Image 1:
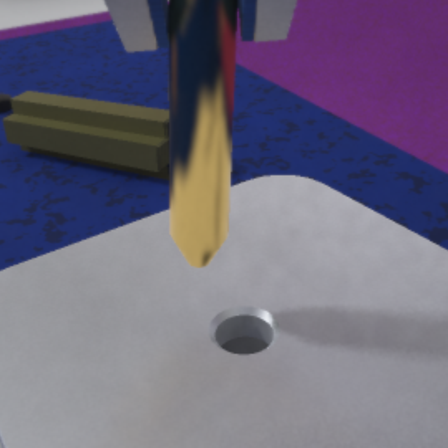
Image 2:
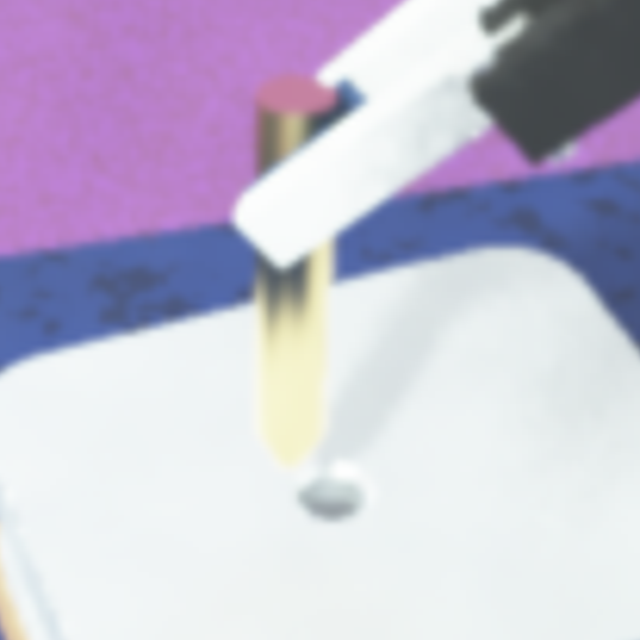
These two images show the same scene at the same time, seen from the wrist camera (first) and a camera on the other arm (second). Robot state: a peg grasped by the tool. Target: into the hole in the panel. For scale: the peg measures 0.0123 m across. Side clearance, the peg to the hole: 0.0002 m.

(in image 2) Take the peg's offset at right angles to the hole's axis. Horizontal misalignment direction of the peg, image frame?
left
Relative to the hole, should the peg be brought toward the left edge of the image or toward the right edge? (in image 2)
It should be brought toward the right edge.
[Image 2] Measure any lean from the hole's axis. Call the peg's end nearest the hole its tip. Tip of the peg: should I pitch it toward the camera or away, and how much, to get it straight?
Away, 5°
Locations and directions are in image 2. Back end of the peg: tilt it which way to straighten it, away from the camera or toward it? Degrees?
Toward the camera, 5°
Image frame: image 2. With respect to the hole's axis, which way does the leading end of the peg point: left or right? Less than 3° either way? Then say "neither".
neither
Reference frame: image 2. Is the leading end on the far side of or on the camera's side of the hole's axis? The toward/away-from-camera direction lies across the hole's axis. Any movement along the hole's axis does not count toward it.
camera's side
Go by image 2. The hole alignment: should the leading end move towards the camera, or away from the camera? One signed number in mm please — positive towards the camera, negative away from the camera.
-7.5
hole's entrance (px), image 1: [243, 329]
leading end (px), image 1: [198, 260]
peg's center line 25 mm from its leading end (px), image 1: [200, 156]
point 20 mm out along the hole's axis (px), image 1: [239, 251]
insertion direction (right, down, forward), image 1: [0.09, 0.89, 0.44]
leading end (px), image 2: [289, 461]
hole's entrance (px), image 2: [332, 491]
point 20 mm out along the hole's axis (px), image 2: [334, 406]
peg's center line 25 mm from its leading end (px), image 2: [291, 337]
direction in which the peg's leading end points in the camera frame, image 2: [0.00, 0.70, 0.71]
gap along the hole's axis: 14.0 mm
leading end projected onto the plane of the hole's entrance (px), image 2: [290, 520]
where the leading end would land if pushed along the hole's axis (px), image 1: [203, 312]
